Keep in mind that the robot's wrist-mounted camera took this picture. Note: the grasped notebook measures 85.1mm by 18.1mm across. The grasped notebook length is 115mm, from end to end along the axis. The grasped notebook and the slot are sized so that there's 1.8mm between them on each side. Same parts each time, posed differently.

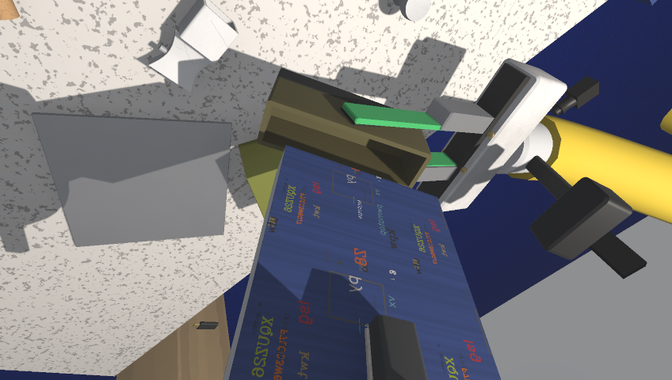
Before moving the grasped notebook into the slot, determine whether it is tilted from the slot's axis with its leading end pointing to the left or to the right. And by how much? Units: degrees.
0°
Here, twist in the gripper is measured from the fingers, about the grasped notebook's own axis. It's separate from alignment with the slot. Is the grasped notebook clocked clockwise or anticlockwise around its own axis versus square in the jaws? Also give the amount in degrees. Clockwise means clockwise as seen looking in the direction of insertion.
0°
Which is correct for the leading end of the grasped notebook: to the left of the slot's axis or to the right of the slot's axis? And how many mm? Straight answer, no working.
Right, 6.2 mm
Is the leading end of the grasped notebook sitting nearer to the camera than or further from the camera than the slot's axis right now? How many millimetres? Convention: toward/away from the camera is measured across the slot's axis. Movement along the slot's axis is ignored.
Further, 11.3 mm
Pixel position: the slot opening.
(345, 149)
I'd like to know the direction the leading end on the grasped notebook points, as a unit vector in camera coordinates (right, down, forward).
[0.01, -0.63, 0.78]

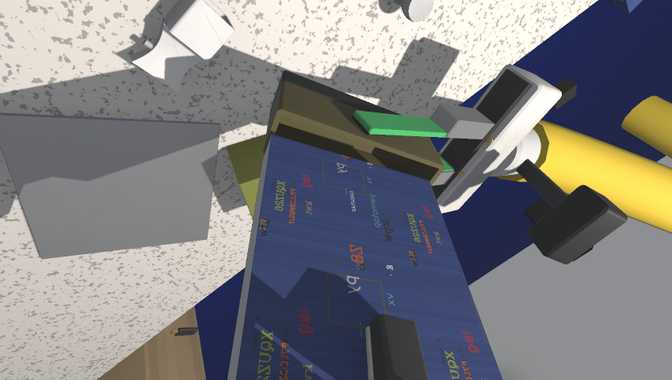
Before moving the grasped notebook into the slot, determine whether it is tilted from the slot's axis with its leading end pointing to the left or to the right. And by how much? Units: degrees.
Right, 1°
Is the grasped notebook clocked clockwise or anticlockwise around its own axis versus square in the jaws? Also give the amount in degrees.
0°
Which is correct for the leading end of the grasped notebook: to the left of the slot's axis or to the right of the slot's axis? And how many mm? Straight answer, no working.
Left, 5.3 mm
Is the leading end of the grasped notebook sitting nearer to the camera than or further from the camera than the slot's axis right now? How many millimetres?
Further, 1.1 mm
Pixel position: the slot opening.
(357, 160)
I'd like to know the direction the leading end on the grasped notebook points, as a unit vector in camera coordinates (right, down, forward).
[-0.05, -0.70, 0.71]

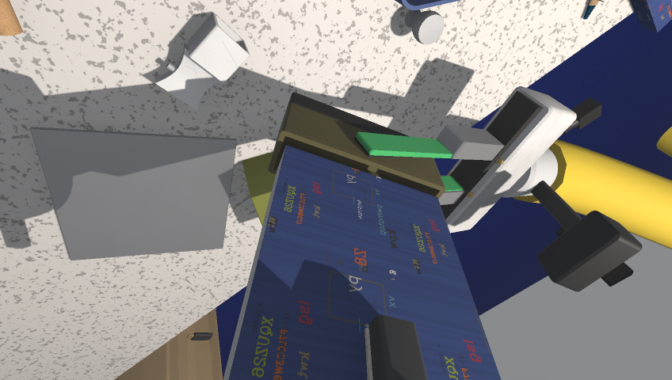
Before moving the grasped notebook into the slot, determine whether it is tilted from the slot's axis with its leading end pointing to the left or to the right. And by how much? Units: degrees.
0°
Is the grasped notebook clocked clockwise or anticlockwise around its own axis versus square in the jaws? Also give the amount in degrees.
0°
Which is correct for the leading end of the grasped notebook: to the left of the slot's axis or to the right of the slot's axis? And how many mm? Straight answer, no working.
0.0 mm
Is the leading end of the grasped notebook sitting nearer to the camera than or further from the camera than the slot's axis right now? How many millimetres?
0.0 mm
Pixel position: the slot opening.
(358, 180)
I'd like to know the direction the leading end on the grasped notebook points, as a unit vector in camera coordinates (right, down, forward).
[0.01, -0.63, 0.78]
